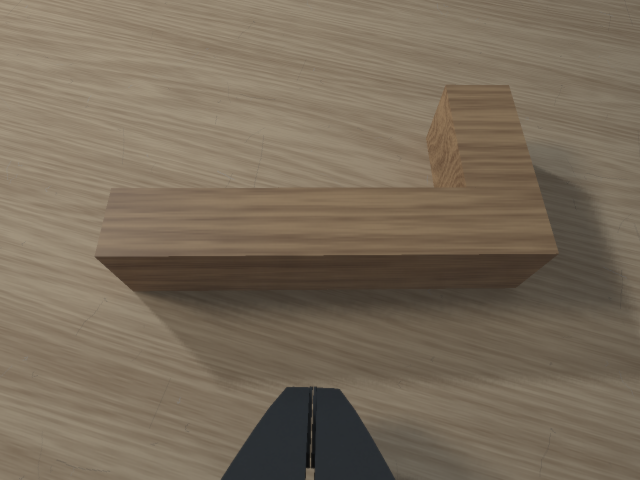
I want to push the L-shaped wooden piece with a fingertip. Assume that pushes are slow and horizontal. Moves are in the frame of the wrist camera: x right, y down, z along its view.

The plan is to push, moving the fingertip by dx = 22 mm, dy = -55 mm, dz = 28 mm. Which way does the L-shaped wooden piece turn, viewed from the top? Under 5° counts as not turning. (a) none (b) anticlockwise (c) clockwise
a
